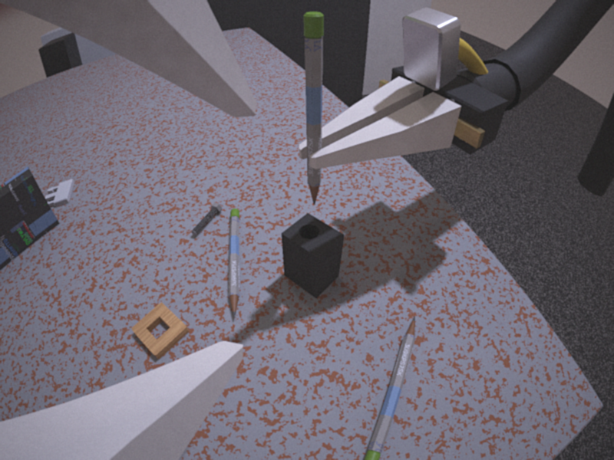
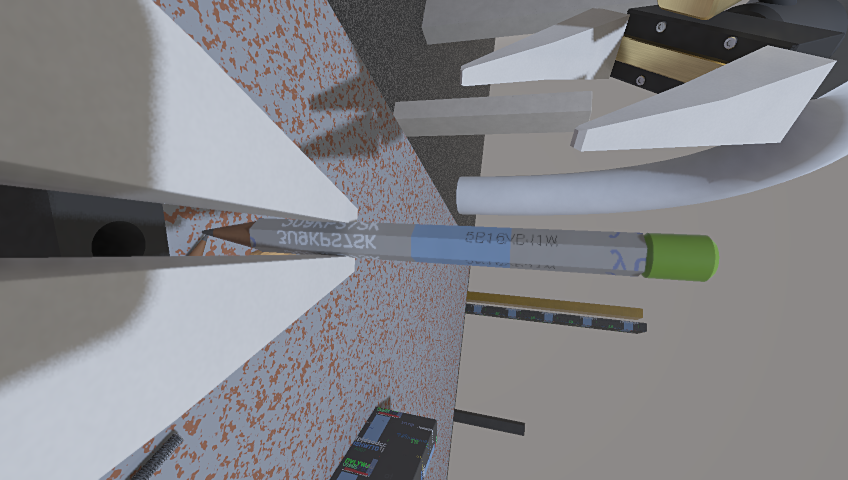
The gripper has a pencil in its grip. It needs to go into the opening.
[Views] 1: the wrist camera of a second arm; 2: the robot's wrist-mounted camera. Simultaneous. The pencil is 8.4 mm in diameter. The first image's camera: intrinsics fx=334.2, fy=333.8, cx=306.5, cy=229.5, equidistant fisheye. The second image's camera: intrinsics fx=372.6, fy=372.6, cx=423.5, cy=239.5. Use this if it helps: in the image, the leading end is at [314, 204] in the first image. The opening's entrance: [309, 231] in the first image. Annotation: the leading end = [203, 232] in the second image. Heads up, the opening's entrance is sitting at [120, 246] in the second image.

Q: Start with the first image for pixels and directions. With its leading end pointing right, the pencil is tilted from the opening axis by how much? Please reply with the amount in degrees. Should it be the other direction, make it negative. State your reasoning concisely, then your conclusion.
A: Leading end at [314, 204]
50 mm back along its center line: [314, 133]
If it were straight, that would be at [316, 132]
The difference has a component of 2.3 px left
At about 1.95 px/mm, that's 2.3 / 1.95 = 1.2 mm
Its tail end leans asin(1.2 / 50) = 1° that way, so its leading end points right
Answer: 1
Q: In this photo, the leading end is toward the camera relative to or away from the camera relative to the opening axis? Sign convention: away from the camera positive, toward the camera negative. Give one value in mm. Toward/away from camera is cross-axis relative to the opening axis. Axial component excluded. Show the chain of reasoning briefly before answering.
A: The first image: leading end at [314, 204], opening at [309, 231]
The second image: leading end at [203, 232], opening at [120, 246]
Let g be the gap along the axis, d the offset away from the first image's camera, and s the offset to the right in the first image
s ≈ 2.7 mm
In the first image it looks 16.5 mm out along the axis: 0.7 g + 0.72 d - 0.01 s = 16.5
In the second image it looks 16.0 mm out along the axis: 0.55 g - 0.45 d - 0.7 s = 16.0
Solving: g = 28.6 mm, d = -4.8 mm
Answer: -4.8
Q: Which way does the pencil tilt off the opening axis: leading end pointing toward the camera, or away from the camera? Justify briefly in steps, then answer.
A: If it were straight, the pencil would be seen about 49° from end-on
It's seen about 47° from end-on
Its tail end leans 49 - 47 = 2° toward the camera, so its leading end points away from the camera
Answer: Away
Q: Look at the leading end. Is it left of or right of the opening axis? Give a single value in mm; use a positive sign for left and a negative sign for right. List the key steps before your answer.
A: Leading end at [314, 204], opening at [309, 231]
Gap along the axis ≈ 28.6 mm
Pushed straight in, it lands at [313, 236]
Its miss has a component of 4.1 px right
Scale that way ≈ 1.48 px/mm
Offset = 4.1 / 1.48 = 2.8 mm
Answer: -2.8
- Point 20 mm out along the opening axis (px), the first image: [309, 209]
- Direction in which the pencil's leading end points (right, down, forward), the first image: [0.02, 0.68, 0.74]
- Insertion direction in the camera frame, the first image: [-0.01, 0.70, 0.71]
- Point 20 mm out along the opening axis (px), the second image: [174, 250]
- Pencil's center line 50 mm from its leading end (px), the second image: [384, 241]
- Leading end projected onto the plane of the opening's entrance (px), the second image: [124, 226]
